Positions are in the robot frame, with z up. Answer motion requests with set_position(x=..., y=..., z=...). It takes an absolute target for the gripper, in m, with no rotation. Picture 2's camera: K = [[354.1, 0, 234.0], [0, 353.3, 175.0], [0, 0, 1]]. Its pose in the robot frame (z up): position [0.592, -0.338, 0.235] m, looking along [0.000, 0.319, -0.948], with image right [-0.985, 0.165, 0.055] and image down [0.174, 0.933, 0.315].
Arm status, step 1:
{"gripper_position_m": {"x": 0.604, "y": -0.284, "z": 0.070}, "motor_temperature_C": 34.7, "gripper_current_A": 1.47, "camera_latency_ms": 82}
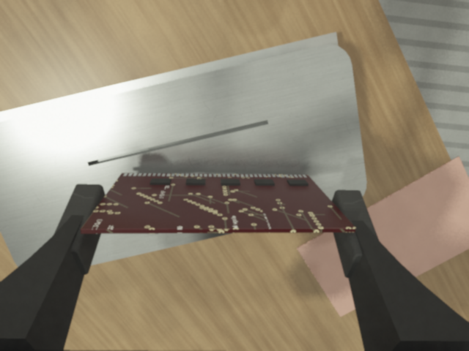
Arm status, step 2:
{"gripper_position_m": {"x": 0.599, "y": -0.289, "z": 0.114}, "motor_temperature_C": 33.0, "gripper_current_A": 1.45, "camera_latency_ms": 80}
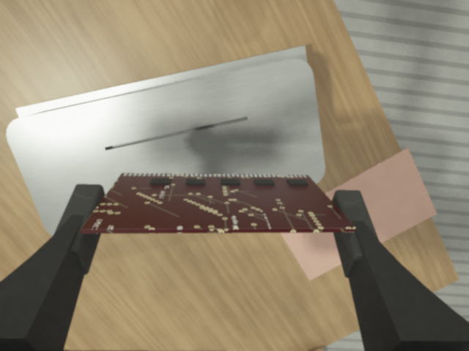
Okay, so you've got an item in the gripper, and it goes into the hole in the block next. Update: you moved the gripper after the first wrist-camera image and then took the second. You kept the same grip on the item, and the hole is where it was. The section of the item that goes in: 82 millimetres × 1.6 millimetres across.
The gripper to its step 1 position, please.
set_position(x=0.604, y=-0.284, z=0.070)
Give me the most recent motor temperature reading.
33.0 C
